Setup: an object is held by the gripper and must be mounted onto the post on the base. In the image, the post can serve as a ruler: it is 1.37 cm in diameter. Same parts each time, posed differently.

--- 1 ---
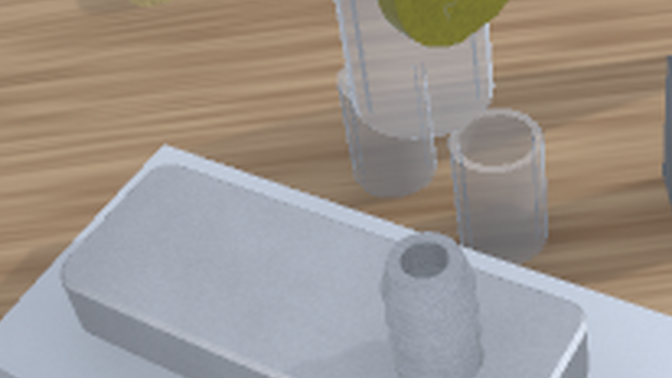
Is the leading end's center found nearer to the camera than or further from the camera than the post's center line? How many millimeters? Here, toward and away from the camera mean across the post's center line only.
1.9 mm further
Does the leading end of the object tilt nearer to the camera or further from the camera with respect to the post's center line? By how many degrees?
0°
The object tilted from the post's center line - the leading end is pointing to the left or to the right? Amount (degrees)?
0°
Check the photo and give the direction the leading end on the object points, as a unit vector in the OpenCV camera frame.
[0.08, 0.72, 0.69]
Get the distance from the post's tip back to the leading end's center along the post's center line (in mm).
28.1

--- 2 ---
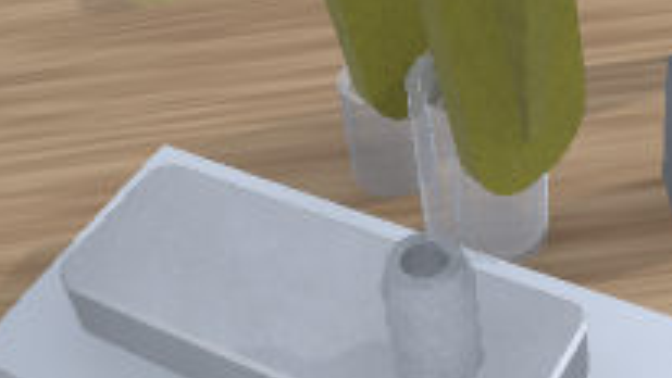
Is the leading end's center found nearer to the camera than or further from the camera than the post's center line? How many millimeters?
6.5 mm further
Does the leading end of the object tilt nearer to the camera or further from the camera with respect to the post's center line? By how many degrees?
0°
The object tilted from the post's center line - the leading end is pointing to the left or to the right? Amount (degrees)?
0°
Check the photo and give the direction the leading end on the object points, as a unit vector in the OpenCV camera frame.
[0.08, 0.72, 0.69]
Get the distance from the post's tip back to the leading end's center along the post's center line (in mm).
0.1

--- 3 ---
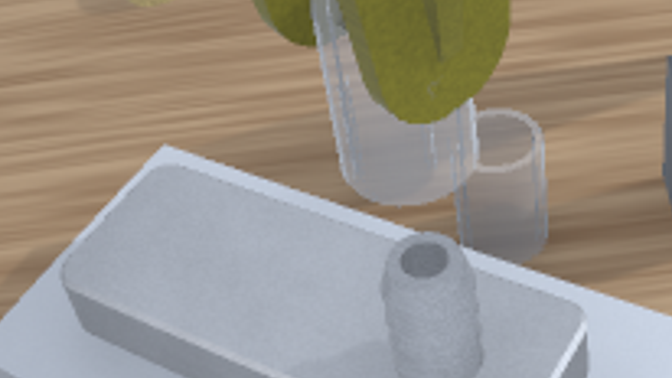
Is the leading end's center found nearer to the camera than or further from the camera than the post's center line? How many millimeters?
0.0 mm
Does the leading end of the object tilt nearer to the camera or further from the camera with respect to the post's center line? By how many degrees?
0°
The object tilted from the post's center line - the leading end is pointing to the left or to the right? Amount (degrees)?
0°
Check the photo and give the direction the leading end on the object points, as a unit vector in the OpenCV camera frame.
[0.08, 0.72, 0.69]
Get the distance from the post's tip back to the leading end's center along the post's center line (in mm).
19.2

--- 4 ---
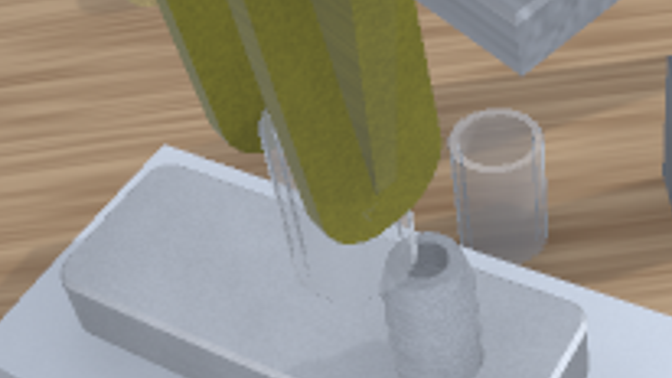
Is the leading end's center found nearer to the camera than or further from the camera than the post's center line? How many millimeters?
2.9 mm further
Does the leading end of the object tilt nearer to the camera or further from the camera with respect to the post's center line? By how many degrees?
0°
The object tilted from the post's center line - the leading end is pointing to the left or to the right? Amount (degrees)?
0°
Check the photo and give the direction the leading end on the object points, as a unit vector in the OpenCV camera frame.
[0.08, 0.72, 0.69]
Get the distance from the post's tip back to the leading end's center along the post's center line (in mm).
0.2

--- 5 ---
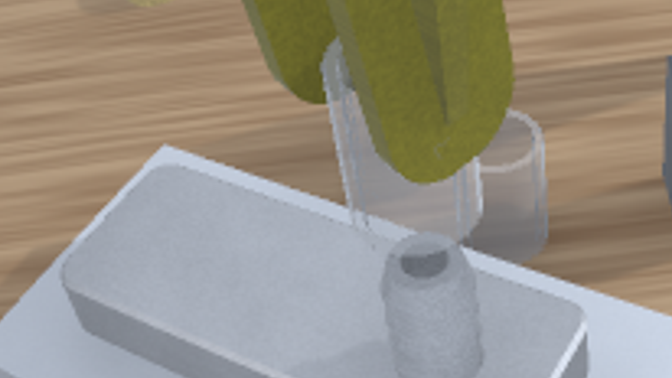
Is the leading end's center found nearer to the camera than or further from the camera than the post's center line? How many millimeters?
0.1 mm nearer
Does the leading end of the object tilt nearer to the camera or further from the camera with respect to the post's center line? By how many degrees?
0°
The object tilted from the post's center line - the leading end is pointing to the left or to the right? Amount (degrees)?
0°
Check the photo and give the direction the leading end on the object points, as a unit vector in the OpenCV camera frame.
[0.08, 0.72, 0.69]
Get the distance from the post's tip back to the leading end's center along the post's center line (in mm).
10.1

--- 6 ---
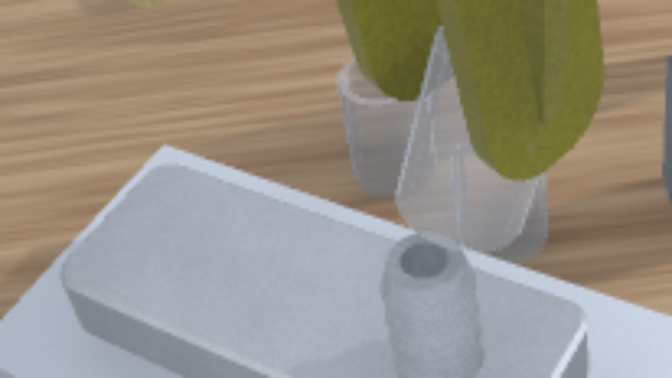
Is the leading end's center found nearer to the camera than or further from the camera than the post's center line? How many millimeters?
1.1 mm further
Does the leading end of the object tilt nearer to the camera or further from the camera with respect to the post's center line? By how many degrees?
4° nearer
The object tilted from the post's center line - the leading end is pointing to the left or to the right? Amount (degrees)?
17° left
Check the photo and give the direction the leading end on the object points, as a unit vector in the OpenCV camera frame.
[-0.22, 0.76, 0.61]
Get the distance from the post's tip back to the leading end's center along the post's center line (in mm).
7.8

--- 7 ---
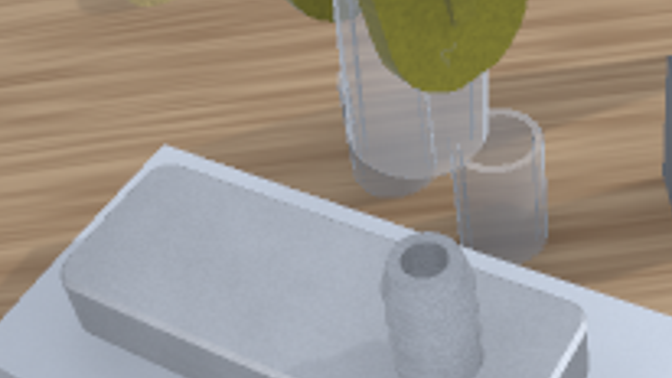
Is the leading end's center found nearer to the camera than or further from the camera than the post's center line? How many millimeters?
1.1 mm further
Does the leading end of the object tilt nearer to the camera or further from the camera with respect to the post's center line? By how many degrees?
4° further
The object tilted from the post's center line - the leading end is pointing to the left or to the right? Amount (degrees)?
3° left
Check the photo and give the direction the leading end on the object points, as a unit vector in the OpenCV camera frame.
[0.02, 0.67, 0.74]
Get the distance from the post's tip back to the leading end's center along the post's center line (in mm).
23.0

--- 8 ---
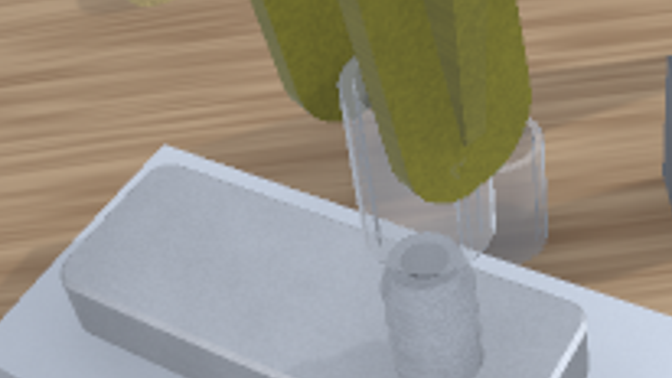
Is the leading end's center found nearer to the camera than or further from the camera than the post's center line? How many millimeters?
2.1 mm nearer
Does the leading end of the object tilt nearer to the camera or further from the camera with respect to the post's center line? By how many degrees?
0°
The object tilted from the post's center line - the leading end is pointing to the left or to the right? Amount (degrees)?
1° left
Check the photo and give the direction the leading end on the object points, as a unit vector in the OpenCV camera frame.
[0.06, 0.72, 0.69]
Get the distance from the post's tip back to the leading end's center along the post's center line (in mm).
8.5
